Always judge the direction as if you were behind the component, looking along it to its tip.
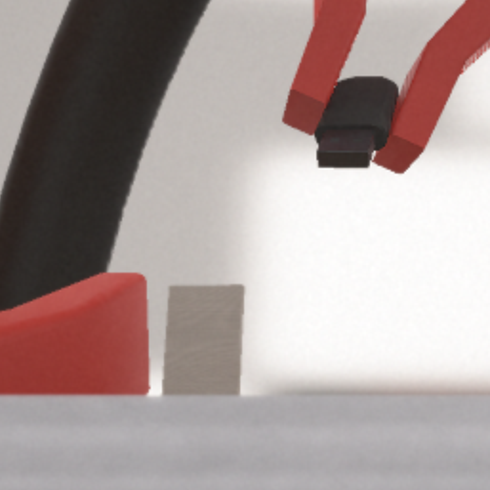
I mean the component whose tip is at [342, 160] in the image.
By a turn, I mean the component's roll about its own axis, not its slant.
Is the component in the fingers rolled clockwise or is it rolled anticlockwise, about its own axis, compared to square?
Clockwise
